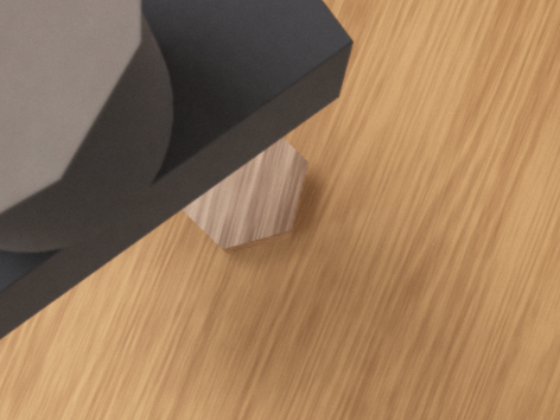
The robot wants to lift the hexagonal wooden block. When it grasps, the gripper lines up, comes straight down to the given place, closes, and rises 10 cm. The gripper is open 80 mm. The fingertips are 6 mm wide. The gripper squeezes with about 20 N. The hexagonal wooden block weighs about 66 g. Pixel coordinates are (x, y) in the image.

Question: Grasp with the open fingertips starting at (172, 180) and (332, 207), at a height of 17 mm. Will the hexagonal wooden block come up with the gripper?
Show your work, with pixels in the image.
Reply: Way in: clear.
The fingers overlap it by 21 mm from their tips.
Width at the pads: 58 mm
Once gripped, the pads press on it head-on.
Weight: about 66 g
Center of mass: (242, 186), 2 mm horizontally from the middle of where it's gripped
The pads can hold that.
Answer: Yes.
